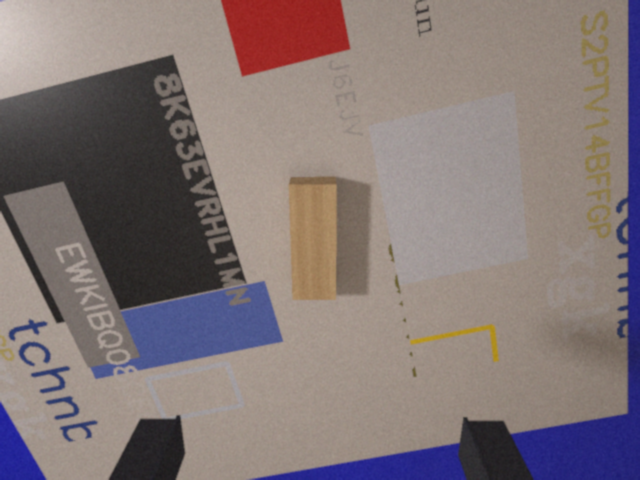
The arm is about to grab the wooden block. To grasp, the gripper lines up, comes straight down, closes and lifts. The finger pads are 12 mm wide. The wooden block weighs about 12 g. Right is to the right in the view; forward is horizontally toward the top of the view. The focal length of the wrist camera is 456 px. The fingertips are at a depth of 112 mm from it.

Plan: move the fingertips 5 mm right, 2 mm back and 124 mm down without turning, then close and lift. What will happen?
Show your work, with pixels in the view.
Open fingertips: (263, 252) and (399, 252)
Their height above the table: 6 mm
Way in: clear.
The fingers overlap it by 10 mm from their tips.
Width at the pads: 22 mm
Once gripped, the pads press on it head-on.
Weight: about 12 g
Center of mass: (313, 239), 8 mm horizontally from the middle of where it's gripped
The pads can hold that.
Answer: It's held firmly, and lifts cleanly.

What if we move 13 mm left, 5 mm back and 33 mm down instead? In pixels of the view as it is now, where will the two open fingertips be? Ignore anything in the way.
(175, 368) and (389, 369)

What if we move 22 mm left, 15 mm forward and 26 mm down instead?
(127, 324) and (362, 325)

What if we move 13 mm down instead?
(197, 397) and (446, 399)
